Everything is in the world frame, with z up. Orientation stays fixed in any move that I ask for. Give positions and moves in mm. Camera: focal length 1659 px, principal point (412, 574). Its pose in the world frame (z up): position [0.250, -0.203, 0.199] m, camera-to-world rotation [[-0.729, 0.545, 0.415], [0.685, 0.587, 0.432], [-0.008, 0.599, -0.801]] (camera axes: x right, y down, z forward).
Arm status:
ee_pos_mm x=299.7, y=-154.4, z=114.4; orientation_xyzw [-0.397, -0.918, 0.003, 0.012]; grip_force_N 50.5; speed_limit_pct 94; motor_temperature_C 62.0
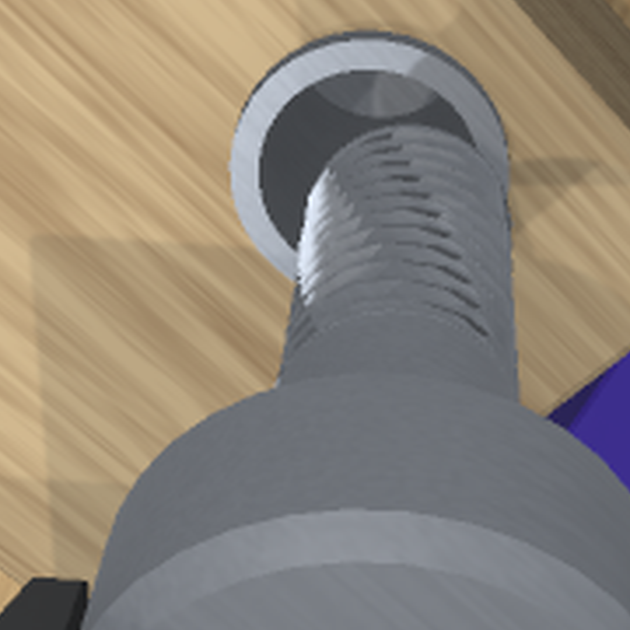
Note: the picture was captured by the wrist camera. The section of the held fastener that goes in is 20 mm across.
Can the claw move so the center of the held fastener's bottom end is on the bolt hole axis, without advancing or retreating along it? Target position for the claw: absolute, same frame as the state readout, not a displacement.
x=300.2, y=-159.4, z=114.4
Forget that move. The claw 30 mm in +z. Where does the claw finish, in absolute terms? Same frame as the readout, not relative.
x=299.7, y=-154.4, z=144.4
